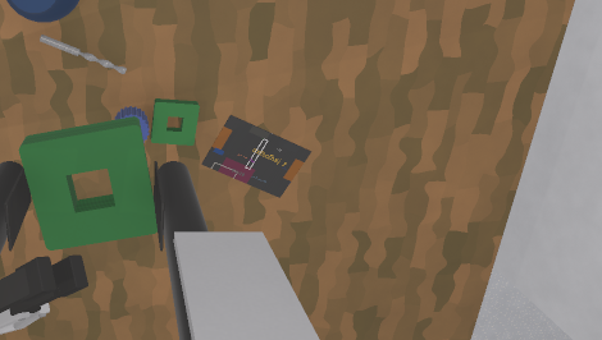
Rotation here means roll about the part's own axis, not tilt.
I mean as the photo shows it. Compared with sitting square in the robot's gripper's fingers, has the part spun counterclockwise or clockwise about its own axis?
counterclockwise

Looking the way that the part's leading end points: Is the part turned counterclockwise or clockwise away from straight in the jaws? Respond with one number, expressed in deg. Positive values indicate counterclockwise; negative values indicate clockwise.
10.6
